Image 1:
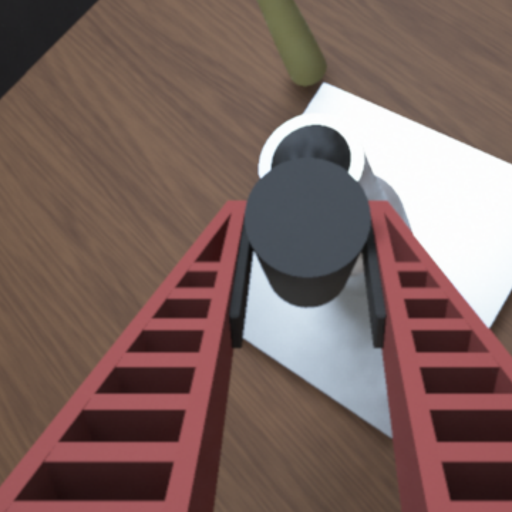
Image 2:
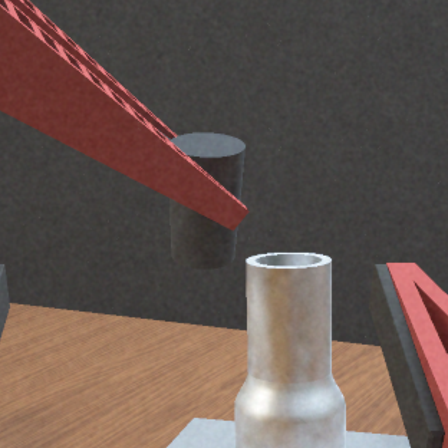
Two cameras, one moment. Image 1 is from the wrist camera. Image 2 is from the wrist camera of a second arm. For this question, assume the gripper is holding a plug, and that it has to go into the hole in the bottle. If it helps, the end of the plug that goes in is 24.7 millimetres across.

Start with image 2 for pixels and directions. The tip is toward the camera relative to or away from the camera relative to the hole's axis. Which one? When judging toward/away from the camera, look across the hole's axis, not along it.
Toward
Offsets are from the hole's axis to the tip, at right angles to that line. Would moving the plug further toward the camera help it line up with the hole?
No
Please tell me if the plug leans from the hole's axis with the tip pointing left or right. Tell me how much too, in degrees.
Left, 4 degrees
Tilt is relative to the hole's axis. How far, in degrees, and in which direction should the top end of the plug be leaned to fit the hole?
4° to the left
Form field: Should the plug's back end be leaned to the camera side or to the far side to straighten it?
The back end should be leaned 15° to the far side.
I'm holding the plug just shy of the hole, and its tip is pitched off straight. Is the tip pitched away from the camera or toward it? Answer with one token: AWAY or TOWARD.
AWAY
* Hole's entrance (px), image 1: [310, 161]
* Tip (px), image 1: [307, 266]
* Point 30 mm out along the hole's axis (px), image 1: [279, 113]
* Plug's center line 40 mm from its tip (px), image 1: [307, 218]
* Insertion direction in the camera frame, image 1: [0.26, 0.32, 0.91]
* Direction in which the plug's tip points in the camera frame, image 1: [0.00, 0.32, 0.95]
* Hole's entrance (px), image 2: [288, 260]
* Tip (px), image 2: [202, 255]
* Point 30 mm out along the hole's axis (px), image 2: [287, 179]
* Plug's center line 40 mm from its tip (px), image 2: [206, 149]
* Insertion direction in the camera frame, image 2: [0.03, 0.98, 0.22]
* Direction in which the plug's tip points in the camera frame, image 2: [-0.03, 0.89, 0.46]
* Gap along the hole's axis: 4.3 mm
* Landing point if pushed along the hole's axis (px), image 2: [203, 267]
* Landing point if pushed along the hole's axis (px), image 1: [311, 270]
